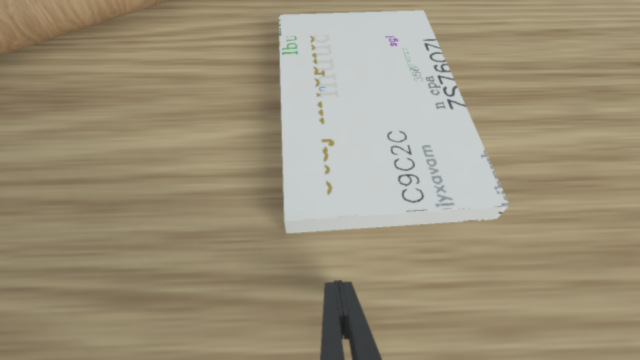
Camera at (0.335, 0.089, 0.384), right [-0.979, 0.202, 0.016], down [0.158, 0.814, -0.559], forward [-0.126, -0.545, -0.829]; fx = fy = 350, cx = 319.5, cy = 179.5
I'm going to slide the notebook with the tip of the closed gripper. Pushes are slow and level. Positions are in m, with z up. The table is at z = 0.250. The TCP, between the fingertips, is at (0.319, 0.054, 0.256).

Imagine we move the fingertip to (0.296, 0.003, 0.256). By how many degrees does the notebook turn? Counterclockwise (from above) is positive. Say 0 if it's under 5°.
0

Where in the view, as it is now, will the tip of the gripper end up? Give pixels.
(361, 167)
